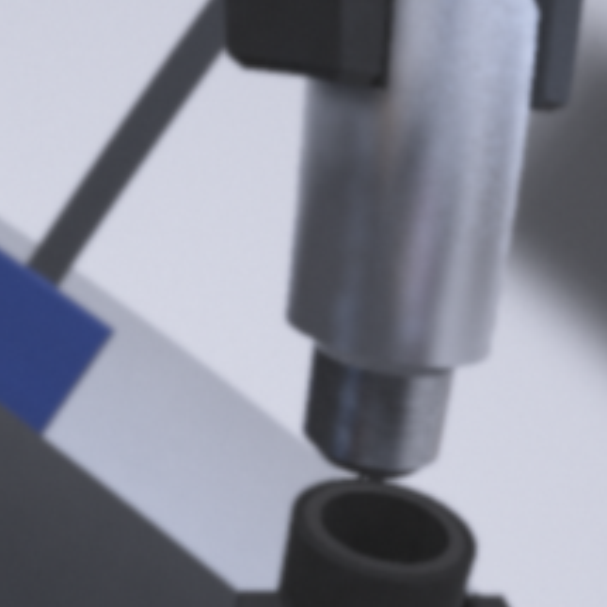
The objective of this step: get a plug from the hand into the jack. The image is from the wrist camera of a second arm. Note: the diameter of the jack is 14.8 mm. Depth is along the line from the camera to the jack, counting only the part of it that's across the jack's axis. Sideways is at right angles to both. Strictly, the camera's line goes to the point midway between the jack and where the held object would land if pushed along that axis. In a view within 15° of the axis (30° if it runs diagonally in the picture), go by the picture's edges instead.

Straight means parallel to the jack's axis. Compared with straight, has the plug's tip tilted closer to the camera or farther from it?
Closer to the camera.

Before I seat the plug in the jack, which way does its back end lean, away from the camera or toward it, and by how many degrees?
Away from the camera, by 3.2 degrees.

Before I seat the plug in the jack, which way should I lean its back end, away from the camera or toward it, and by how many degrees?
Toward the camera, by 3.2 degrees.

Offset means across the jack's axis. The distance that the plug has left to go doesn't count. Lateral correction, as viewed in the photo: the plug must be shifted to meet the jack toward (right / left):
Right

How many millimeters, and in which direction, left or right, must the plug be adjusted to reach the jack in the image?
3.4 mm, right

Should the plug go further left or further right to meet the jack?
right
